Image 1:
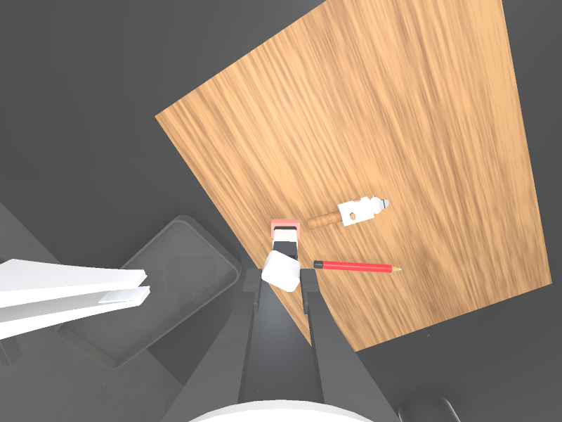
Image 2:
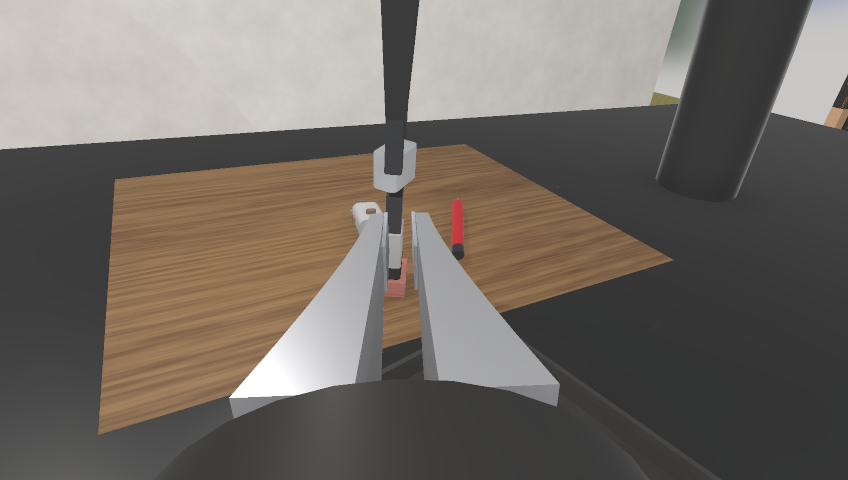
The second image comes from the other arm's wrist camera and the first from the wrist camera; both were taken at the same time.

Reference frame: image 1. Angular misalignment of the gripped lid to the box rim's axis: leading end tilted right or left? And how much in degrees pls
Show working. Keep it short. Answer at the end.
Leading end at (283, 262)
10 mm back along its center line: (281, 270)
If it were straight, that would be at (282, 270)
The difference has a component of 1.2 px left
At about 1.34 px/mm, that's 1.2 / 1.34 = 0.9 mm
Its tail end leans asin(0.9 / 10) = 5° that way, so its leading end points right
Answer: 5° right
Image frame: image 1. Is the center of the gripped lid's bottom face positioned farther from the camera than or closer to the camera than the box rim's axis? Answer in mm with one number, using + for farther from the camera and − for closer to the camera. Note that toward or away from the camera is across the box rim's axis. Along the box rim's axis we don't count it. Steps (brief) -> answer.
Image 1: leading end at (283, 262), box rim at (284, 259)
Image 2: leading end at (394, 181), box rim at (395, 190)
Let g be the gap along the axis, d the offset away from image 1's camera, and s the offset to the right in image 1
s ≈ -1.4 mm
In image 1 it looks 2.6 mm out along the axis: 0.54 g + 0.84 d + 0.01 s = 2.6
In image 2 it looks 4.8 mm out along the axis: 0.92 g - 0.02 d + 0.39 s = 4.8
Solving: g = 5.8 mm, d = -0.6 mm
Answer: -0.6
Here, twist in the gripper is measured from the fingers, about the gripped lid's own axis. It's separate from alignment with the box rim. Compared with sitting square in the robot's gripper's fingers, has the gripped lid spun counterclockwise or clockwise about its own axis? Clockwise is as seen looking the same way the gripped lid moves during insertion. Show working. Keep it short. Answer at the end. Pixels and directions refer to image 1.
Across its leading end, its midline runs from (268, 255) to (298, 270)
Square in the fingers, that would run from (266, 261) to (299, 263)
So it's rolled about 26° clockwise
Answer: clockwise
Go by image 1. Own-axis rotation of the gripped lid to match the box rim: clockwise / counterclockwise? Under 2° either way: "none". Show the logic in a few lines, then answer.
Across its leading end, its midline runs from (268, 255) to (298, 270)
Matched to the box rim, that would run from (266, 261) to (299, 263)
So it's rolled about 26° clockwise
Answer: counterclockwise
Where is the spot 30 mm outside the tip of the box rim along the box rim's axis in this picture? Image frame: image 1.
(284, 283)
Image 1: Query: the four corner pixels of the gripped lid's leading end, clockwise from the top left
(272, 248), (302, 263), (293, 276), (264, 262)
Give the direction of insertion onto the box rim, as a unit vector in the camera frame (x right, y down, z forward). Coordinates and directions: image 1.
[0.02, -0.36, 0.93]
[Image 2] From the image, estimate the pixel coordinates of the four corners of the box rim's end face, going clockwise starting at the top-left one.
(388, 182), (404, 184), (402, 198), (385, 197)
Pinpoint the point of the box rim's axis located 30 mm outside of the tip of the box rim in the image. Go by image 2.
(397, 138)
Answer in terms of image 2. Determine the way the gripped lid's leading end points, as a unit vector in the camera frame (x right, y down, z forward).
[-0.06, 0.83, 0.56]
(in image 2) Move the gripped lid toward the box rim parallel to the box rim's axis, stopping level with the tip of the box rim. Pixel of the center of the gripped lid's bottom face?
(394, 191)
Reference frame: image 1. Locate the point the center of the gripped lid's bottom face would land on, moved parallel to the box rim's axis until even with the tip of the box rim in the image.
(283, 258)
